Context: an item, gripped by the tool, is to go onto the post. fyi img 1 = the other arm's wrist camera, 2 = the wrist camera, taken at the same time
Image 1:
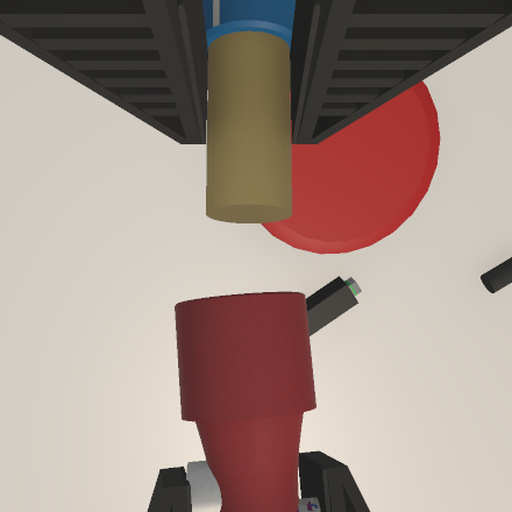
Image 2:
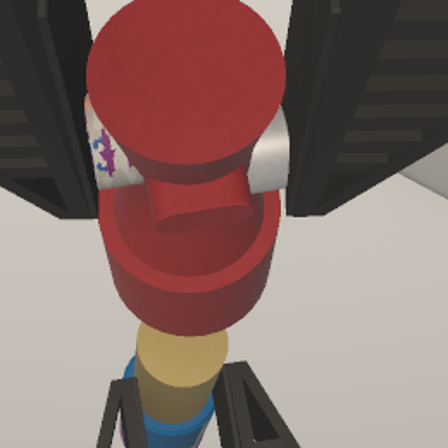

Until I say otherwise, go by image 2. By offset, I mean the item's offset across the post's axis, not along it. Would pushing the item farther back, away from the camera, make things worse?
Yes
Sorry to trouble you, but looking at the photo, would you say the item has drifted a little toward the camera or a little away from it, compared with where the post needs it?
away
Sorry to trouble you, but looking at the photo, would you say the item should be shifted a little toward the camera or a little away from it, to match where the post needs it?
toward
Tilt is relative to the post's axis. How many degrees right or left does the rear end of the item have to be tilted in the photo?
5° right.
